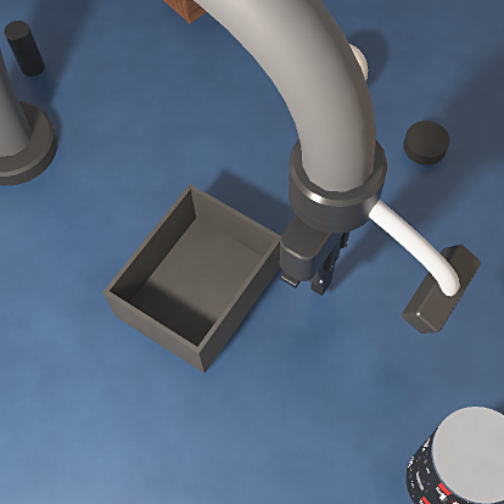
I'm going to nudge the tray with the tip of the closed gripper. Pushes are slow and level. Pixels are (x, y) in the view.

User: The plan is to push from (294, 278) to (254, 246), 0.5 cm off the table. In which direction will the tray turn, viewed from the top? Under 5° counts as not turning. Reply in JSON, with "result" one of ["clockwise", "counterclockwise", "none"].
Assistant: {"result": "counterclockwise"}
